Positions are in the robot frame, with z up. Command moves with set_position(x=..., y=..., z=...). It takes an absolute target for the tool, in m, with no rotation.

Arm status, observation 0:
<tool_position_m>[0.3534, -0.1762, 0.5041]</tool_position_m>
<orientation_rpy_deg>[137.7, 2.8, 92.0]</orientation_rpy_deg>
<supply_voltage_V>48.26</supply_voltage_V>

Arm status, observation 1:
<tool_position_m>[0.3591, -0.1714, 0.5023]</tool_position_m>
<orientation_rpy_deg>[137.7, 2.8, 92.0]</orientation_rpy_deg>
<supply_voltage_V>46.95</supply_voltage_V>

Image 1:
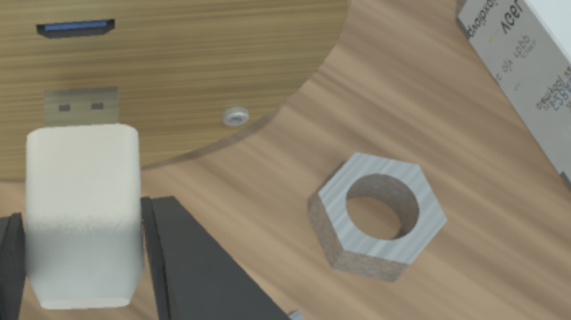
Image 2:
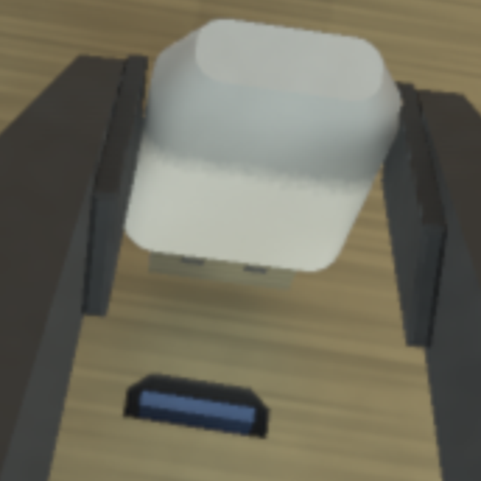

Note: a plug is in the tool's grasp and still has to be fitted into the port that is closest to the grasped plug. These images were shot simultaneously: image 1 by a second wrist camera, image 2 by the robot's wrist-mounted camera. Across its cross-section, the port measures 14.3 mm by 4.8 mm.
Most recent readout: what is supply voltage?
46.95 V

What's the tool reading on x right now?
0.3591
